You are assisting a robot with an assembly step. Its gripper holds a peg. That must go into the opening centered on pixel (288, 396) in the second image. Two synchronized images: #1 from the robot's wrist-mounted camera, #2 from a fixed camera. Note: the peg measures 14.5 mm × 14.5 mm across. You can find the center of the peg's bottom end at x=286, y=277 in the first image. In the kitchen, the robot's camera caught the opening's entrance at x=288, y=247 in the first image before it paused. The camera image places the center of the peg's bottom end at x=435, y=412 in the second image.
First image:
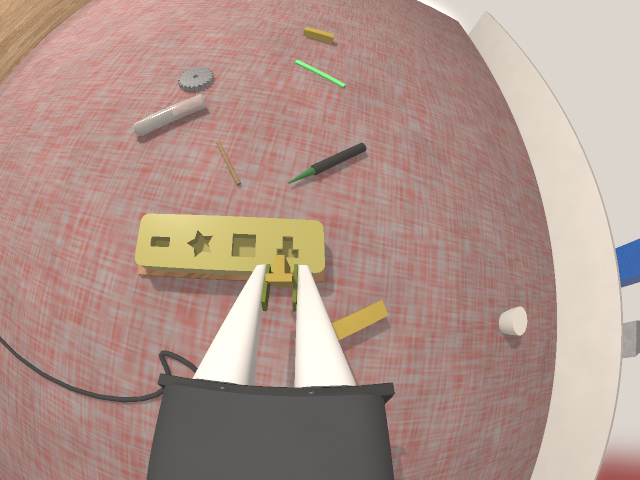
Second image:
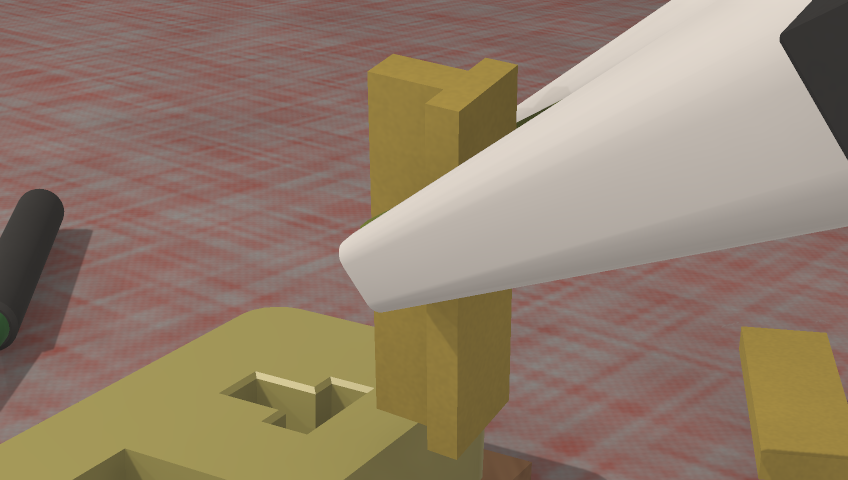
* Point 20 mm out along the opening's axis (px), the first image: x=291, y=238
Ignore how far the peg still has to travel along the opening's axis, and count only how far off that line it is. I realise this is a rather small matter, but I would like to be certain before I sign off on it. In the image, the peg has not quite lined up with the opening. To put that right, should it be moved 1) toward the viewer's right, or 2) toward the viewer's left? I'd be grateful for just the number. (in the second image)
2
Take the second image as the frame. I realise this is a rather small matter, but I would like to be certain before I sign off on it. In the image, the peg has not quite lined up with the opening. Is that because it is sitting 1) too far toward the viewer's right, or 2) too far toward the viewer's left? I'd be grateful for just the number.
1
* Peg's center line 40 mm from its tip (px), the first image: x=280, y=270
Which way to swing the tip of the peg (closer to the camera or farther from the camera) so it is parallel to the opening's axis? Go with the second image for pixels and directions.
Closer
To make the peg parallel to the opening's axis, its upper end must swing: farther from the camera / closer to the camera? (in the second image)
Farther
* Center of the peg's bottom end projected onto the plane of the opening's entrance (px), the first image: x=285, y=278
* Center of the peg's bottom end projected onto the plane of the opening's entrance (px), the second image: x=434, y=442
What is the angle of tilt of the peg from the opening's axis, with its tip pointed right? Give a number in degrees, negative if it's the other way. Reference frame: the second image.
2
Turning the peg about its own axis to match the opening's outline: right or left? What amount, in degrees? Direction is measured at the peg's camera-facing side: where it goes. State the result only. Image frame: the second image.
Right, 1°
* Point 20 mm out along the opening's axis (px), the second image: x=288, y=263
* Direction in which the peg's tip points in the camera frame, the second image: [0.01, 0.86, 0.51]
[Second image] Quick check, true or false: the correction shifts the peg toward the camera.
False
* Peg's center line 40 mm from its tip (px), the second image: x=434, y=142
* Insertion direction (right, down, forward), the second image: [-0.03, 0.94, 0.33]
